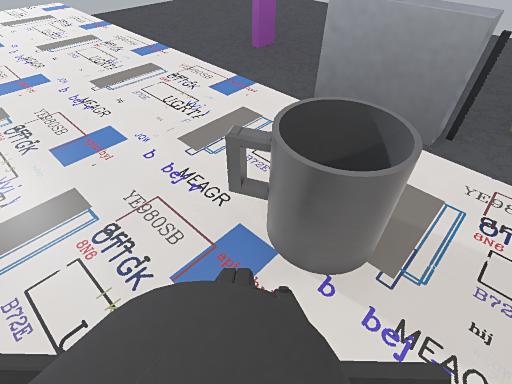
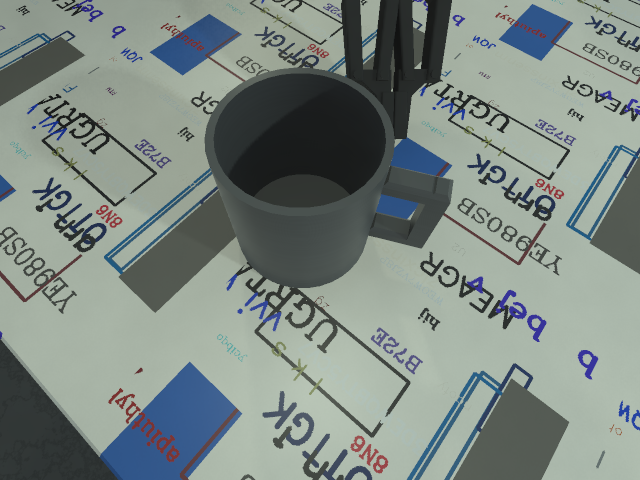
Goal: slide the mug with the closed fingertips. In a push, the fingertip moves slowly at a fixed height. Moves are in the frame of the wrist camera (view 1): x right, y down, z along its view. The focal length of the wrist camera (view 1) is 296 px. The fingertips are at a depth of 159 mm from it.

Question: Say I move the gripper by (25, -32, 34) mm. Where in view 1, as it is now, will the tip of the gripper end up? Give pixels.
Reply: (278, 218)

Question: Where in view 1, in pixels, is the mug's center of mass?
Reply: (319, 190)

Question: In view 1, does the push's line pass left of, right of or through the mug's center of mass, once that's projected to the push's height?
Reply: Left of it

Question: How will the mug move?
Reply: It slides, and turns clockwise by about 15° (seen from above).

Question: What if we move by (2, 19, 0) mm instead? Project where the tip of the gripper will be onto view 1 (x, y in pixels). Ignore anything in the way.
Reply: (240, 317)
